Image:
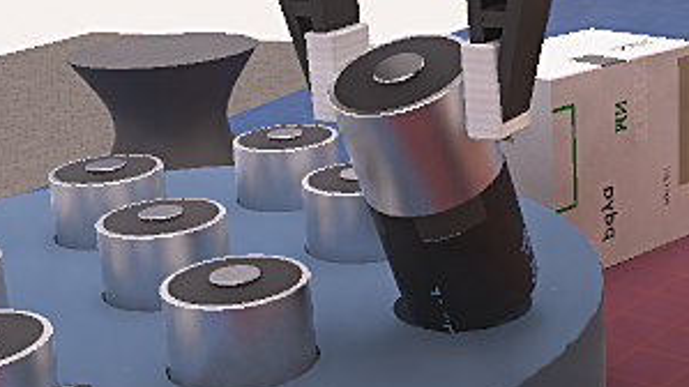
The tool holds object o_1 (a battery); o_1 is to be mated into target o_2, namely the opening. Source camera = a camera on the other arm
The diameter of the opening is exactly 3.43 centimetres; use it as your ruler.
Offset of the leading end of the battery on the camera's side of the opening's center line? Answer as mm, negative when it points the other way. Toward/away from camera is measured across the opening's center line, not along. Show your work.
Leading end at (471, 286), opening at (462, 303)
Gap along the axis ≈ 7.0 mm
Pushed straight in, it lands at (473, 313)
Its miss has a component of 10.4 px closer to the camera
Scale that way ≈ 1.56 px/mm
Offset = 10.4 / 1.56 = 6.7 mm
So: 6.7
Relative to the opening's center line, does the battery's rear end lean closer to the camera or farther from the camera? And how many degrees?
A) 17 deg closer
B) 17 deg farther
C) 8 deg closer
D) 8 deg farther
A
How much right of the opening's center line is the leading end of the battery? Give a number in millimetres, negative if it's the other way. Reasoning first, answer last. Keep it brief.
Leading end at (471, 286), opening at (462, 303)
Gap along the axis ≈ 7.0 mm
Pushed straight in, it lands at (473, 313)
Its miss has a component of 9.6 px right
Scale that way ≈ 4.11 px/mm
Offset = 9.6 / 4.11 = 2.3 mm
So: 2.3
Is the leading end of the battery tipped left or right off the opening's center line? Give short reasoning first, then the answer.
Leading end at (471, 286)
50 mm back along its center line: (413, 113)
If it were straight, that would be at (460, 82)
The difference has a component of 47.5 px left
At about 4.46 px/mm, that's 47.5 / 4.46 = 10.7 mm
Its rear end leans asin(10.7 / 50) = 12° that way, so its leading end points right
So: right
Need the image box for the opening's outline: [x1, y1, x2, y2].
[393, 278, 532, 331]
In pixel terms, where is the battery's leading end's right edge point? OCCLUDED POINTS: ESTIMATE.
(538, 271)
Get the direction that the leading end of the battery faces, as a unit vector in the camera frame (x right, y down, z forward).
[0.25, 0.81, 0.53]
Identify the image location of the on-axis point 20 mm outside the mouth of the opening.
(458, 226)
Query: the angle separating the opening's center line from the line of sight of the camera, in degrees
68 deg
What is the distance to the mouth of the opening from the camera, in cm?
32.3 cm
